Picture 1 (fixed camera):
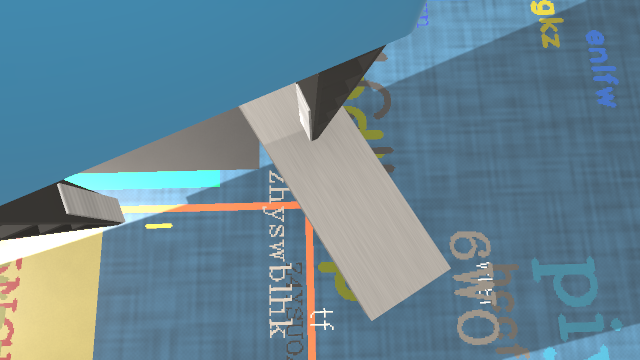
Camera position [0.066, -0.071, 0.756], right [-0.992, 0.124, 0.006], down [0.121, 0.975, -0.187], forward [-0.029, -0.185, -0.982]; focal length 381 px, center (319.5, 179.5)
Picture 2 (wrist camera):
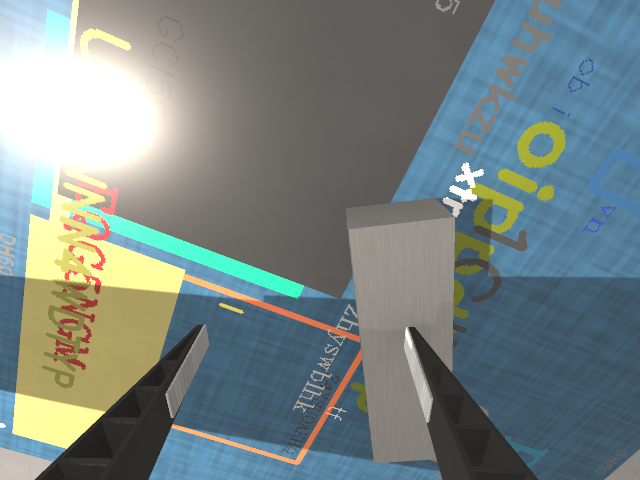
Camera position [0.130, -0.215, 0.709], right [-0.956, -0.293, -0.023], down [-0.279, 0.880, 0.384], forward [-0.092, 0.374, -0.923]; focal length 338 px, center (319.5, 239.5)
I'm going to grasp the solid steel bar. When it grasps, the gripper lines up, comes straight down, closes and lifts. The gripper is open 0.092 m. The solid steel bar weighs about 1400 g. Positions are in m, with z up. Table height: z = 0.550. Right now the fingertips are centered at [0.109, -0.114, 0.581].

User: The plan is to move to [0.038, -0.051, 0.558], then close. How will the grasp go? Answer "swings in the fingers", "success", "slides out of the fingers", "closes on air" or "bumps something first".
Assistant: swings in the fingers

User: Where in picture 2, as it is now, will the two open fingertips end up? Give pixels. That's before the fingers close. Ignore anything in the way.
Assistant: [316, 417] and [465, 420]

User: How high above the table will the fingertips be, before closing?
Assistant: 0.008 m

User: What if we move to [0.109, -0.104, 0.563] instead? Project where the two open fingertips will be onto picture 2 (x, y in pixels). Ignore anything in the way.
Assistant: [215, 328] and [389, 330]

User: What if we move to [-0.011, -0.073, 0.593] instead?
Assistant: [416, 469] and [597, 473]

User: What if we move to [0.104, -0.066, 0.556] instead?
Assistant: [217, 371] and [372, 373]

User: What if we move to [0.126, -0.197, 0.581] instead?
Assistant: [200, 151] and [449, 151]
